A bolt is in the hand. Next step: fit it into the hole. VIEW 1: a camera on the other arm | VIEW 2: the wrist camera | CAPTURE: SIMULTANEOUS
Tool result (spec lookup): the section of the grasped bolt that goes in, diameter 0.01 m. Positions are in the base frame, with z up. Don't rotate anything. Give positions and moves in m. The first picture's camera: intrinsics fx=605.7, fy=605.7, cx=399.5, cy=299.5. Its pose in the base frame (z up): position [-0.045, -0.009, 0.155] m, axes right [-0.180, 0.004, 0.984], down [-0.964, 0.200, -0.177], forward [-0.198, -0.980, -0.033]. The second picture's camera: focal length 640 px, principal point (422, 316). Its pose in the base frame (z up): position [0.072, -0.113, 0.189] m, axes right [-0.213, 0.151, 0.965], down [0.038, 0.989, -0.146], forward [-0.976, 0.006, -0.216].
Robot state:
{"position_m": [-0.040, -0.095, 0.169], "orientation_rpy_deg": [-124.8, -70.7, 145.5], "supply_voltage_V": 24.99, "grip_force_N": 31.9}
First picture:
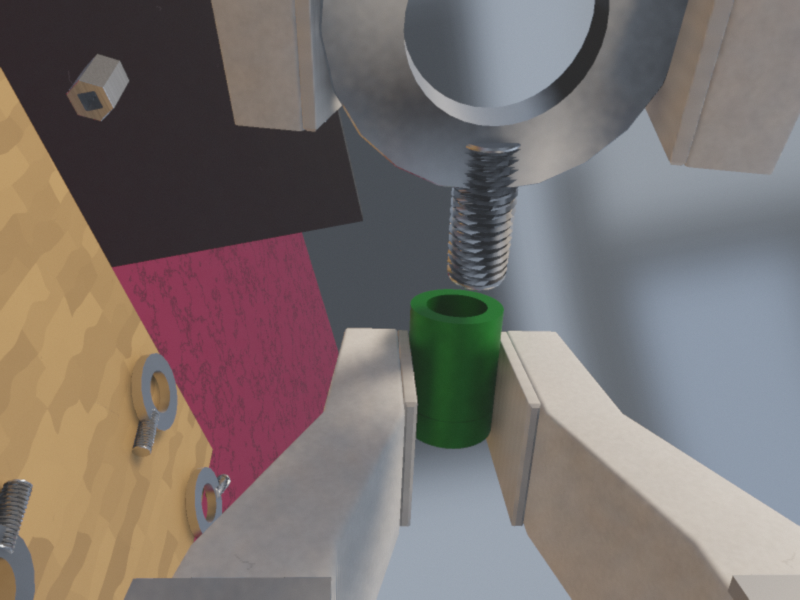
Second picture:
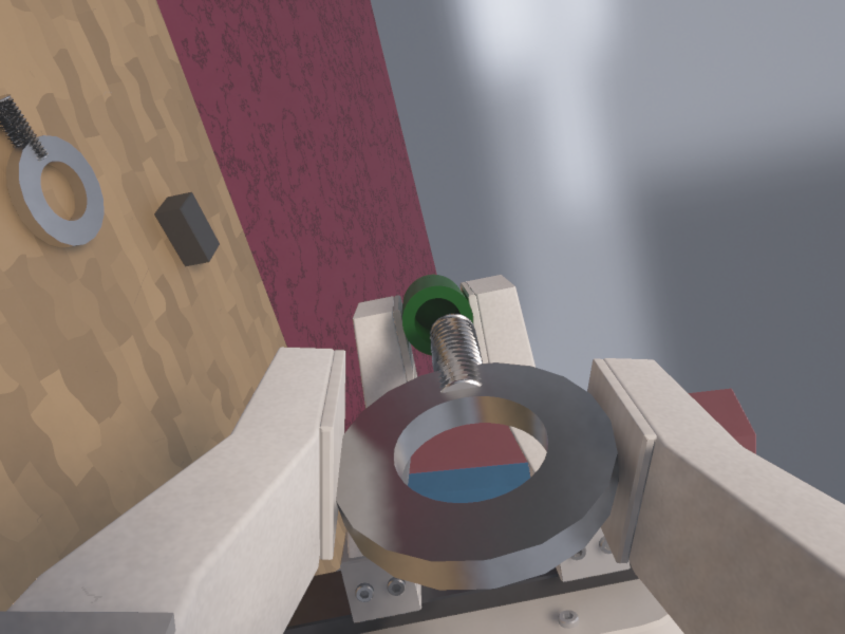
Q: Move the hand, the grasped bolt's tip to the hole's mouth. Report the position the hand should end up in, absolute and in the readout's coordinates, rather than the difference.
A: [-0.045, -0.098, 0.165]
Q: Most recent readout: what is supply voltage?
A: 24.99 V
